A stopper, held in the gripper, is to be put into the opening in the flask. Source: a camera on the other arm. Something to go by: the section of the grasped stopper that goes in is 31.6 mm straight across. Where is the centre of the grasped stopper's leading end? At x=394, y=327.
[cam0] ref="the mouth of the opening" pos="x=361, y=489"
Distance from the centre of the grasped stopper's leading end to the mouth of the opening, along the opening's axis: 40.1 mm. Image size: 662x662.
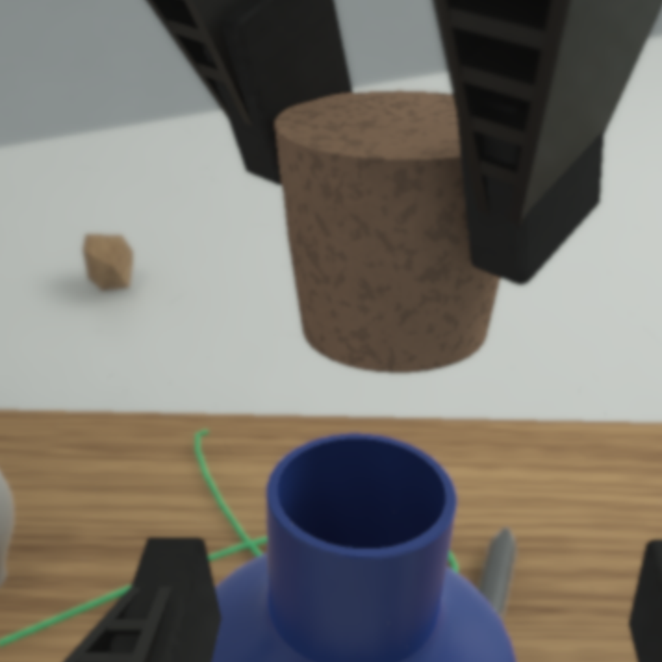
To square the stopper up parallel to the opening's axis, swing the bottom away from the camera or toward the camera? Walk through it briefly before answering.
If it were straight, the stopper would be seen about 60° from end-on
It's seen about 63° from end-on
Its top leans 63 - 60 = 3° away from the camera, so its bottom points toward the camera
Answer: away

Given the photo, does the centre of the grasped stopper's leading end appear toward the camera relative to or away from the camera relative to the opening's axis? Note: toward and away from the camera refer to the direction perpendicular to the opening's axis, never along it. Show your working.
Bottom at x=394, y=327, opening at x=361, y=489
Gap along the axis ≈ 40.1 mm
Pushed straight in, it lands at x=377, y=520
Its miss has a component of 29.1 px toward the camera
Scale that way ≈ 3.59 px/mm
Offset = 29.1 / 3.59 = 8.1 mm
Answer: toward

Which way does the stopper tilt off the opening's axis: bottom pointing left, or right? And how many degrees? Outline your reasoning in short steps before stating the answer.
Bottom at x=394, y=327
30 mm back along its center line: x=401, y=122
If it were straight, that would be at x=412, y=126
The difference has a component of 10.7 px left
At about 7.61 px/mm, that's 10.7 / 7.61 = 1.4 mm
Its top leans asin(1.4 / 30) = 3° that way, so its bottom points right
Answer: 3° right
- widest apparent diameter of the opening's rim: 168 px
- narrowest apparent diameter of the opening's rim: 110 px
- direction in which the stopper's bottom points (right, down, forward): [0.00, 0.81, 0.59]
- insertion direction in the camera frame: [-0.04, 0.77, 0.64]
